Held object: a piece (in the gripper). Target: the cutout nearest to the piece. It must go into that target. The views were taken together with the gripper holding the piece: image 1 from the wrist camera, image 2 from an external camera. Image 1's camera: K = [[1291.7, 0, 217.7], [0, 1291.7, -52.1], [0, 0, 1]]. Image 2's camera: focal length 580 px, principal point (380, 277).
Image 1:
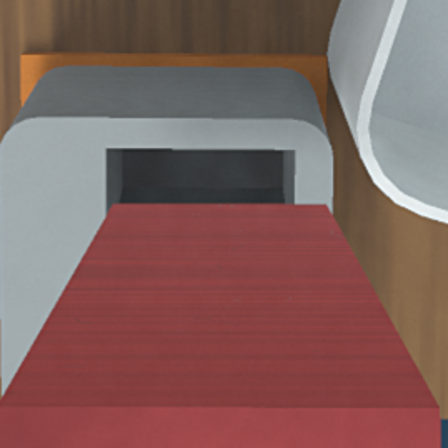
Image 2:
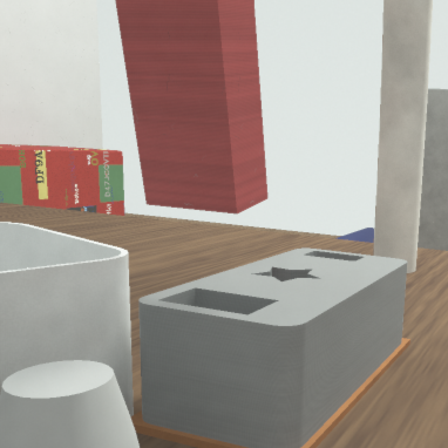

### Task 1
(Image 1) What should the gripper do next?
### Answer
Tilt the piece's back end 10 degrees away from the viewer, pivoting on its tip. Shift the piece 4.4 mm to the left and 1.4 mm away from the viewer. Then slide it straight in.
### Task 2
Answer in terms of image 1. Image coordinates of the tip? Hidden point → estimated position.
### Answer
(219, 267)
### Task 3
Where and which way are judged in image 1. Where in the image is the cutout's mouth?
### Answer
(200, 204)
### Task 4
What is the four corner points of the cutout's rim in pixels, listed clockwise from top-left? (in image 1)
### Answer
(105, 148), (295, 149), (293, 259), (105, 257)
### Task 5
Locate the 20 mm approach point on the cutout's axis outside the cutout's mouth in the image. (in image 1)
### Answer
(198, 234)
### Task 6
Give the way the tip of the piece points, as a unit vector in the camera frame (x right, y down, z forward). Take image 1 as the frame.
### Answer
[0.00, 0.05, 1.00]
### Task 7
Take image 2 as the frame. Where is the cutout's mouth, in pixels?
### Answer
(219, 300)
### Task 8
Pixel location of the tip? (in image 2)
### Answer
(208, 201)
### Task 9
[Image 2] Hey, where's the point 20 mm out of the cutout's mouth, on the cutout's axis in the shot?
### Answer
(219, 254)
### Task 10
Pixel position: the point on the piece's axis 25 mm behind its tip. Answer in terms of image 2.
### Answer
(201, 140)
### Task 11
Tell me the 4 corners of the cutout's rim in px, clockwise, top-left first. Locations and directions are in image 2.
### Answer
(157, 300), (195, 287), (279, 300), (247, 314)
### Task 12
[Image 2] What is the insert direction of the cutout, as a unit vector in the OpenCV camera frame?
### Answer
[-0.06, 0.97, 0.22]
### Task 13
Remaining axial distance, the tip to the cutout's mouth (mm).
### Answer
41.8 mm
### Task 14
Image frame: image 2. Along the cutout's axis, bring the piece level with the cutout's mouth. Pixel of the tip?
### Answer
(208, 299)
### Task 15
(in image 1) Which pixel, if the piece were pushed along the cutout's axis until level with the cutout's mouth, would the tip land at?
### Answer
(219, 198)
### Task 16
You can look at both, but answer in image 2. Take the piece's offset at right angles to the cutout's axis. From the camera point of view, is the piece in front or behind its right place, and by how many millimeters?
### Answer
Behind, 1.4 mm
